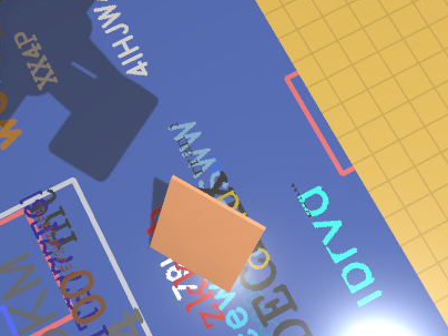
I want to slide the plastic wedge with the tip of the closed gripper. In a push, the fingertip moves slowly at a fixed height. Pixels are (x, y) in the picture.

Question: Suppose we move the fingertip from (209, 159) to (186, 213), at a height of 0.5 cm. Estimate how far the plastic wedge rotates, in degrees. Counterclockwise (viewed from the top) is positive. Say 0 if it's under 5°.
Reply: 29
